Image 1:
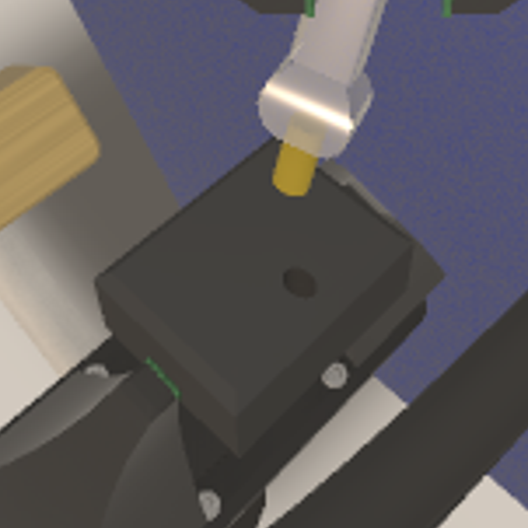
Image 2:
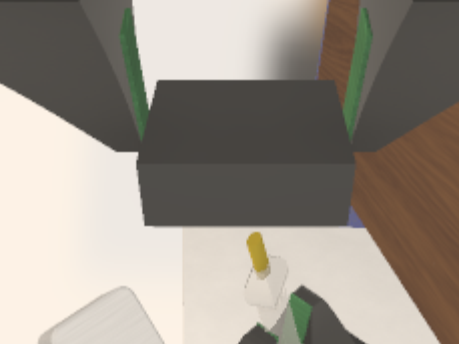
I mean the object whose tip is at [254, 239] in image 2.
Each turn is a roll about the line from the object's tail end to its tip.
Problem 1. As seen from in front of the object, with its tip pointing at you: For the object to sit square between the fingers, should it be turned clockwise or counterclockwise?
Clockwise
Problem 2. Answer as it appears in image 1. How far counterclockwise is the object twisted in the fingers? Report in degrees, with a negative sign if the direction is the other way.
-20
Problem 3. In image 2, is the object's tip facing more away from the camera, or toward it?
Toward
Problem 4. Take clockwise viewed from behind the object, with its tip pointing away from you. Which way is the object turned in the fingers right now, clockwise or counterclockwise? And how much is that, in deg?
Clockwise, 20°
